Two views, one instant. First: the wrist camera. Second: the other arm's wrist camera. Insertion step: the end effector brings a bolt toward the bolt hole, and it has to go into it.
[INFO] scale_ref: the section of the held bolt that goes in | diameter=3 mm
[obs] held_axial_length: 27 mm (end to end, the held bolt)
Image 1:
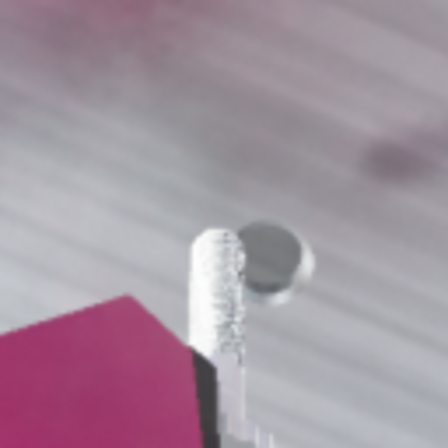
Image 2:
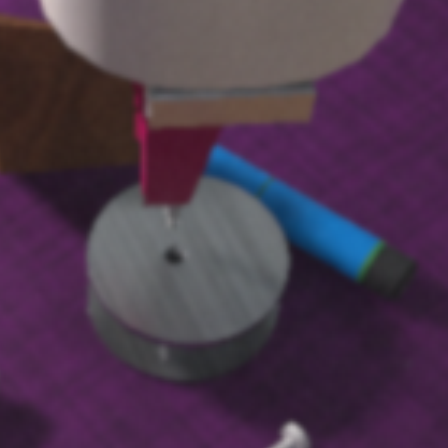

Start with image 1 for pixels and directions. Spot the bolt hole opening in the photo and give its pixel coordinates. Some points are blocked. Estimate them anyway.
x=268, y=262
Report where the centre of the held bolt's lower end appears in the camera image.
x=218, y=251
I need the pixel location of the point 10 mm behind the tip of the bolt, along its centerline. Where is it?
x=217, y=335
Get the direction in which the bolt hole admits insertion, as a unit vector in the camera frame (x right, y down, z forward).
[0.00, -0.29, 0.96]
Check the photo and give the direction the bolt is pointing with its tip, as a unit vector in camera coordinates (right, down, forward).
[0.01, -0.43, 0.90]
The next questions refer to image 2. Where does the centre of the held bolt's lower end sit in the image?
x=174, y=223
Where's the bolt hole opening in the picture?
x=174, y=255
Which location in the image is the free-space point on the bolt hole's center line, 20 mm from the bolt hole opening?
x=179, y=203
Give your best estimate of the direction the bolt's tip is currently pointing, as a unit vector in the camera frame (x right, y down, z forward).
[0.14, 0.41, 0.90]
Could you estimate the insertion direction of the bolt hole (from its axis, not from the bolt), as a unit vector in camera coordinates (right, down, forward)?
[0.02, 0.50, 0.86]
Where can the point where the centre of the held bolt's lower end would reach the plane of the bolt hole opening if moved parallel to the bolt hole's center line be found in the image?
x=172, y=240
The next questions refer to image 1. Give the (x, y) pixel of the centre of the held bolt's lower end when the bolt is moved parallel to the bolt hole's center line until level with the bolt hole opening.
x=217, y=216
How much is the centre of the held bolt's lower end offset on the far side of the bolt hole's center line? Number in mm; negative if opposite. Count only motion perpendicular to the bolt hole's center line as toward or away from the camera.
-3.0
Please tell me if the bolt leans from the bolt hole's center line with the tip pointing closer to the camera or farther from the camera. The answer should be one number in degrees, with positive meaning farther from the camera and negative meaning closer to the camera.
-8
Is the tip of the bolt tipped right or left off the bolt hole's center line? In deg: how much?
1° right
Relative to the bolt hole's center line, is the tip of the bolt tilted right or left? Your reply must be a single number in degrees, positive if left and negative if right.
-1
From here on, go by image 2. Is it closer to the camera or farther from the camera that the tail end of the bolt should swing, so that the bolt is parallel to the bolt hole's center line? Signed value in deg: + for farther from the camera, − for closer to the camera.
6
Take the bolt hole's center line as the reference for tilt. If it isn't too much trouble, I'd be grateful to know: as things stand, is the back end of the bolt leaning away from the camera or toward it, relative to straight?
Toward
